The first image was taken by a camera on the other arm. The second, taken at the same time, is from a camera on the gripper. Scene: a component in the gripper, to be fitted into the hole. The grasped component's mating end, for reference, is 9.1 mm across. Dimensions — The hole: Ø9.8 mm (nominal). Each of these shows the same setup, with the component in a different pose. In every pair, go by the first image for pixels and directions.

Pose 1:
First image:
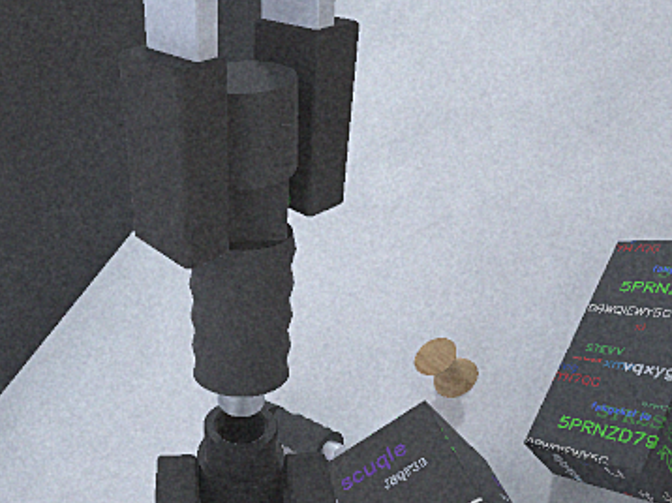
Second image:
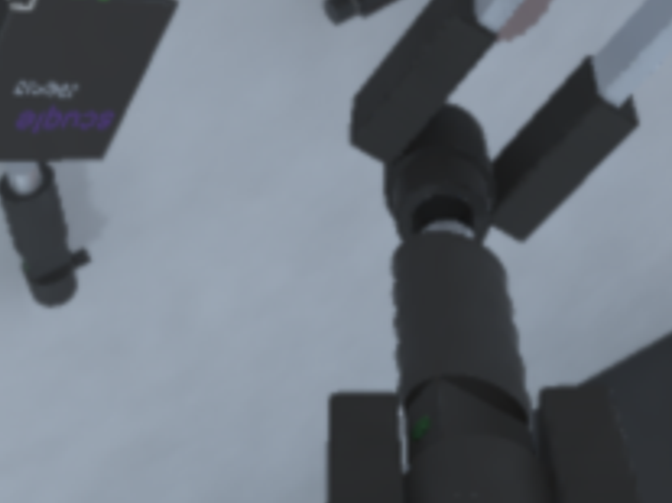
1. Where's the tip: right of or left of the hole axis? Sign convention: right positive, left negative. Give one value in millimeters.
0.0
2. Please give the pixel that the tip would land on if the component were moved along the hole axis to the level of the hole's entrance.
[240, 424]

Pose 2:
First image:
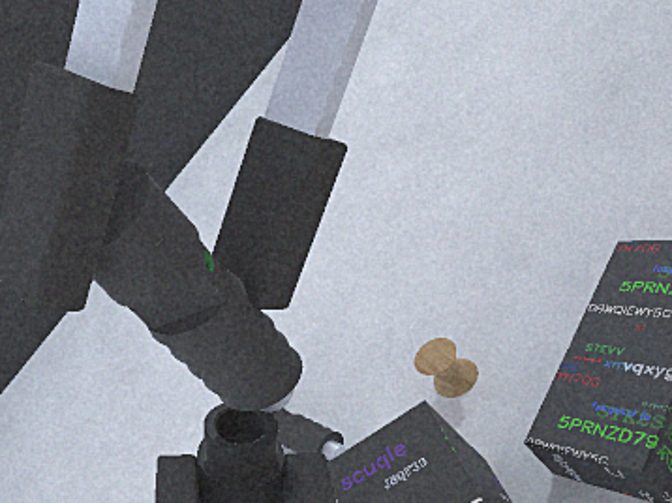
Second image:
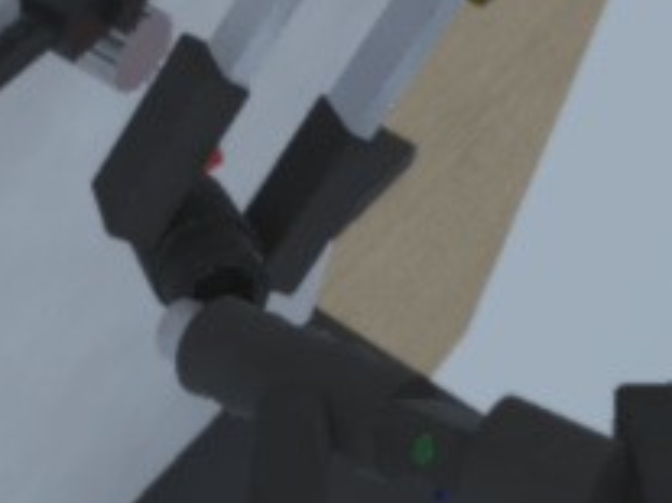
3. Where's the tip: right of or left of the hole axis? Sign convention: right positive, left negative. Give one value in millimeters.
+6.2
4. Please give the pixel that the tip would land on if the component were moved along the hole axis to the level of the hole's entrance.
[272, 405]

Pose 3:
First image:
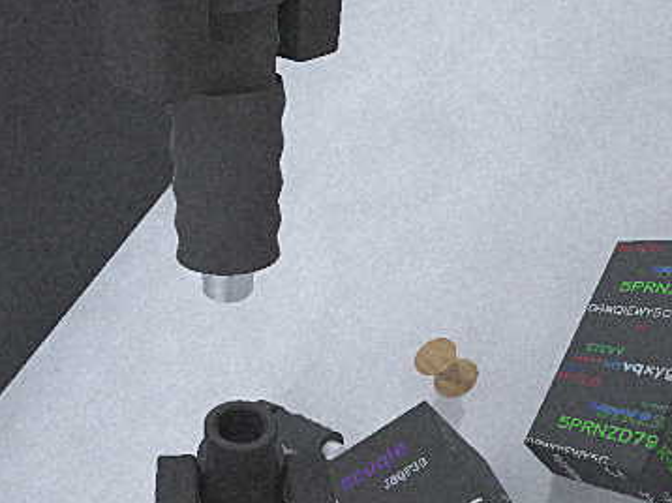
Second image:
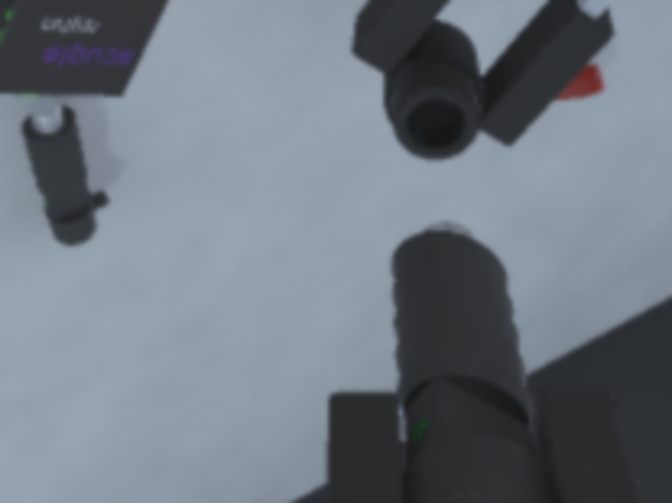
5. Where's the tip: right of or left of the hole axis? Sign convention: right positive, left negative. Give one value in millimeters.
-2.3
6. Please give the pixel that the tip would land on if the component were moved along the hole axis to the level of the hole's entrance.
[229, 412]

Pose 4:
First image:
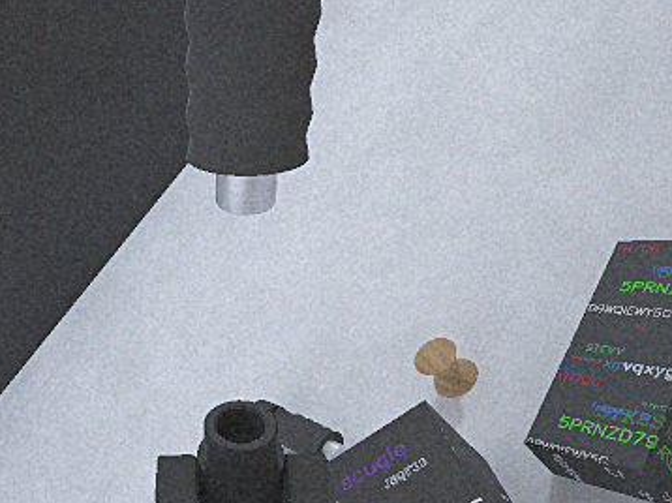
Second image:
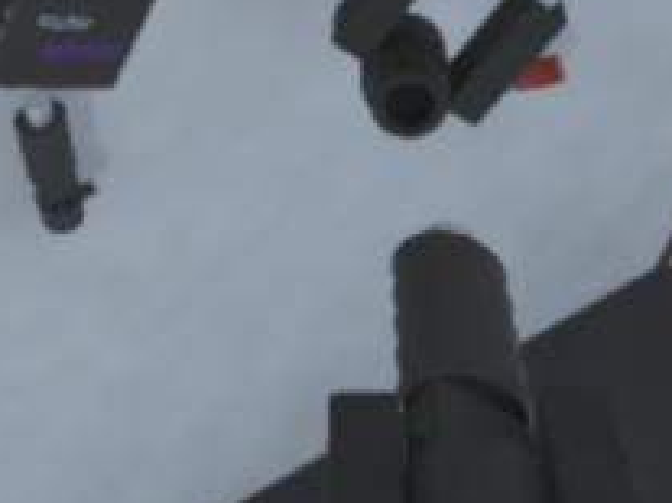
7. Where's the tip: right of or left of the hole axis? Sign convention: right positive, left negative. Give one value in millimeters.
+0.6
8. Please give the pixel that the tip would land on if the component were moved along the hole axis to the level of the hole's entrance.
[243, 439]

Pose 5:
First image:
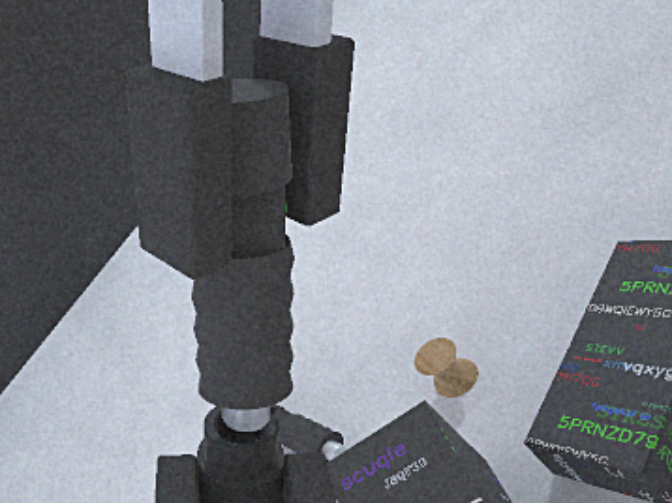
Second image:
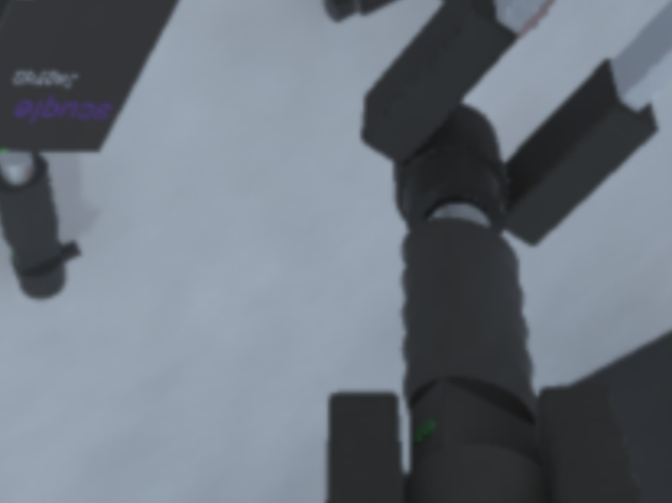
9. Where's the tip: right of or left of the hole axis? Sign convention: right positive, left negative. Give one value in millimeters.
+1.0
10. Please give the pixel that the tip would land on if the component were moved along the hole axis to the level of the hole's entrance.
[245, 429]

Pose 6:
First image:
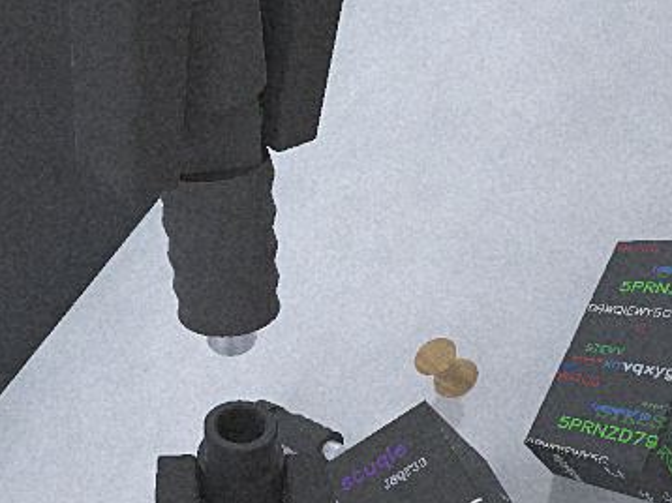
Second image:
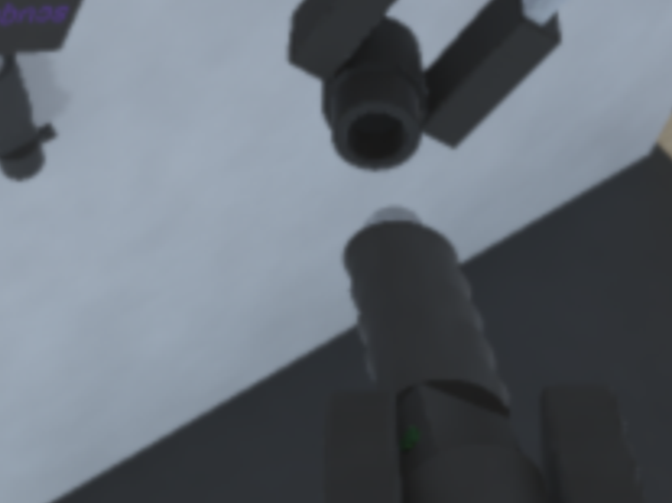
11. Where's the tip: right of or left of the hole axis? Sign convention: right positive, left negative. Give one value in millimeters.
-1.7
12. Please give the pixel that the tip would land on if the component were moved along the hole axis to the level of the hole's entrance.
[232, 424]
